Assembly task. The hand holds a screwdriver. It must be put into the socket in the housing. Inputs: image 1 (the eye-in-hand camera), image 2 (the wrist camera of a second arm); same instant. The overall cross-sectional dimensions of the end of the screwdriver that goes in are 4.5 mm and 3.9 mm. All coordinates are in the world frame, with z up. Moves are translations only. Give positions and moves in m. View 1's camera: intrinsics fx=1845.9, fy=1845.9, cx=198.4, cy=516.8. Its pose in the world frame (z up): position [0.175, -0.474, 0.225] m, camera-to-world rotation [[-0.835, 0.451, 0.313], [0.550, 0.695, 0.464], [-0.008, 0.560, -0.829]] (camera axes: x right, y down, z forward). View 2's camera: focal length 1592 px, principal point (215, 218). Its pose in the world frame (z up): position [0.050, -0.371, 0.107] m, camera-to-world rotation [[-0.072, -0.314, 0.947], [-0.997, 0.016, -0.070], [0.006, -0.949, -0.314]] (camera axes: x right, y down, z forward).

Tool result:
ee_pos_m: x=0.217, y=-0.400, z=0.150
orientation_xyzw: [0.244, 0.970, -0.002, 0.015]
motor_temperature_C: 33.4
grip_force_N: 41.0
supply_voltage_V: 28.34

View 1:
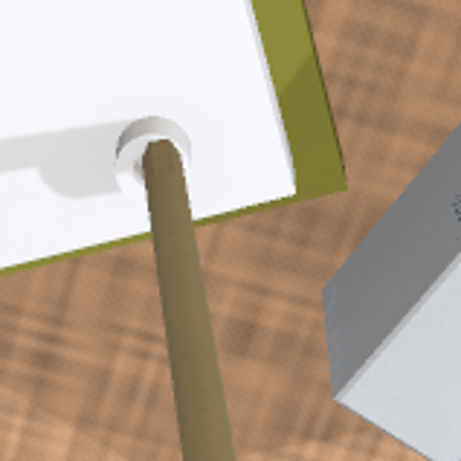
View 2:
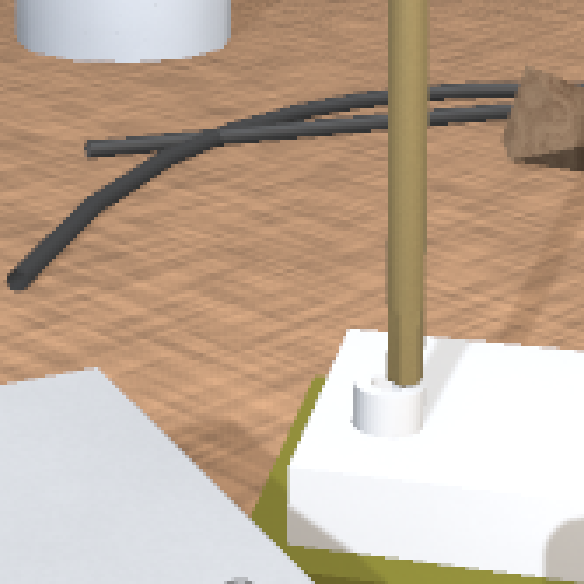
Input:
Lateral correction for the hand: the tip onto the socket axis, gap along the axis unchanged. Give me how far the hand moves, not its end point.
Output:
x=0.002, y=0.002, z=0.000
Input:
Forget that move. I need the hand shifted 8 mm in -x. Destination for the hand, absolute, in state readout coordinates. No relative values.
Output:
x=0.209, y=-0.400, z=0.150
